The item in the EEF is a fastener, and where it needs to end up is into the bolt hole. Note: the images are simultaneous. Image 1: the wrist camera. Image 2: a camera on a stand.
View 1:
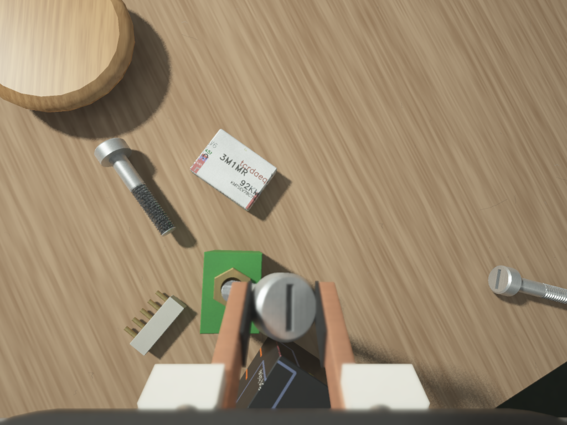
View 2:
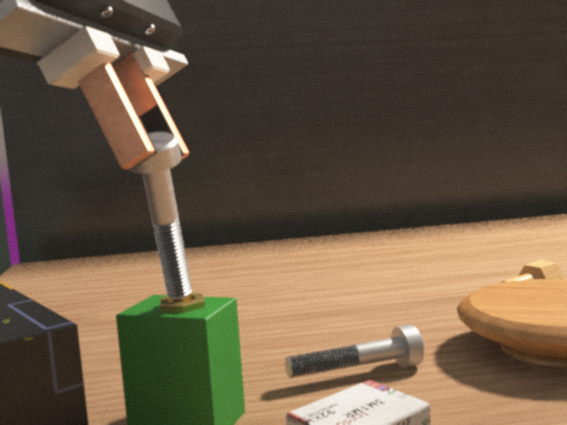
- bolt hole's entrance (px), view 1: [232, 288]
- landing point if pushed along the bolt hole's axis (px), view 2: [180, 298]
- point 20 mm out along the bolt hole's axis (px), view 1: [229, 294]
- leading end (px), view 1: [231, 291]
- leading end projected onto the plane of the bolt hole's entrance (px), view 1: [231, 290]

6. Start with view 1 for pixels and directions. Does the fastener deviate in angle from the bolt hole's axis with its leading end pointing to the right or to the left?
left

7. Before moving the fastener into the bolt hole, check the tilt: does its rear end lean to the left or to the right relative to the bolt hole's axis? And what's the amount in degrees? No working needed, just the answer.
18° right
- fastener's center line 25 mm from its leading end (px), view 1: [245, 295]
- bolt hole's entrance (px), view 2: [182, 298]

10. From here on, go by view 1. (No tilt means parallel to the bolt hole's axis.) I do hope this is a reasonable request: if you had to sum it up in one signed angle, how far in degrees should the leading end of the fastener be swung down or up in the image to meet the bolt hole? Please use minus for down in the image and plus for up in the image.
+4°

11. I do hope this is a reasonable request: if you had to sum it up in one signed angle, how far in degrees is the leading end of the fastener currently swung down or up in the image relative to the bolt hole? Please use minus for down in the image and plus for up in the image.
-4°
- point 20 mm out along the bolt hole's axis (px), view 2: [178, 256]

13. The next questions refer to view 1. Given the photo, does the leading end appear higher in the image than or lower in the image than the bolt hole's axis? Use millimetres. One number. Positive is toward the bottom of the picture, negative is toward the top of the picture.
+1

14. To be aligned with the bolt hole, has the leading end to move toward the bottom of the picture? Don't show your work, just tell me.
no
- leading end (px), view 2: [179, 292]
